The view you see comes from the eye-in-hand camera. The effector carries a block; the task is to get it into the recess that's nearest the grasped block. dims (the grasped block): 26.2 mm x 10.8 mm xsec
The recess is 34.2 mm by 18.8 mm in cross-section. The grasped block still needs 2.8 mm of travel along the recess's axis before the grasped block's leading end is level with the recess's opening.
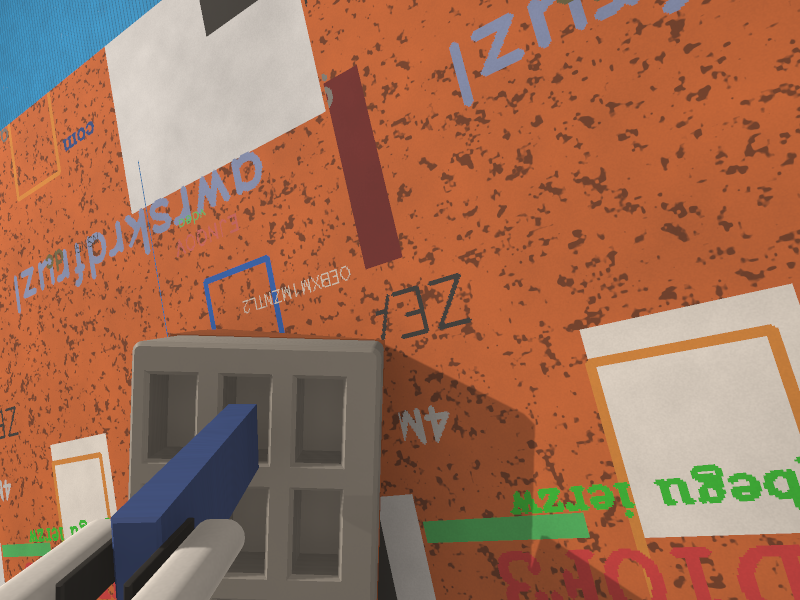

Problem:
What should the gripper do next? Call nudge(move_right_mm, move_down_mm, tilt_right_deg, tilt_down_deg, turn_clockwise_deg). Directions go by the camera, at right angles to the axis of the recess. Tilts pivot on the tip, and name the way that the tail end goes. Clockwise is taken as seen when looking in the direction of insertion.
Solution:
nudge(-1.2, -5.3, -2, -6, 2)
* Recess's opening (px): [244, 419]
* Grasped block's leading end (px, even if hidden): [244, 435]
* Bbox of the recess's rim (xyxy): [219, 376, 268, 463]
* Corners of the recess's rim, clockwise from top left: [222, 376], [268, 378], [266, 463], [219, 461]
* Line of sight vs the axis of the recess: 24 deg
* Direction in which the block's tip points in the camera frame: [-0.04, -0.10, 0.99]
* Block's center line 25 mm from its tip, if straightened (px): [218, 458]
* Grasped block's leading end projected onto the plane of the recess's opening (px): [247, 433]
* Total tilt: 6 deg
